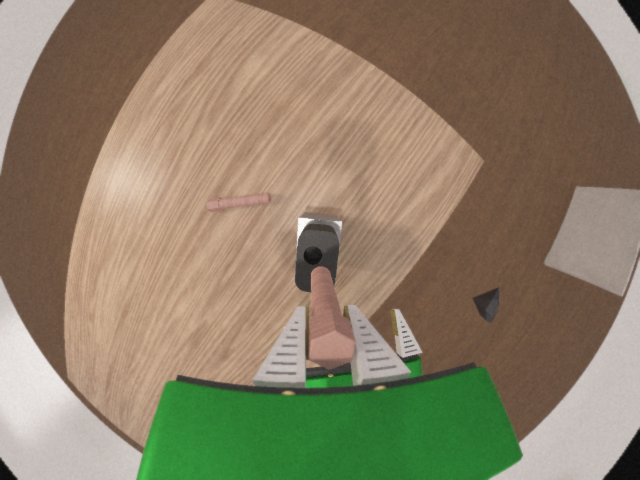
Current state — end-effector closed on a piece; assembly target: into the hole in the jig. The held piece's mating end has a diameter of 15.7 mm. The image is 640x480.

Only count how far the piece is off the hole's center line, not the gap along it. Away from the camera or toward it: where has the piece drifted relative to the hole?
Away from it
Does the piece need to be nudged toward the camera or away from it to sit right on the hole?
Toward it
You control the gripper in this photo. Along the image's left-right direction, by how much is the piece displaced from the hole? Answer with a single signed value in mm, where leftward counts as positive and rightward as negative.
-7.7 mm
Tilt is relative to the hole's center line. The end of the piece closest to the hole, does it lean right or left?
It leans left.
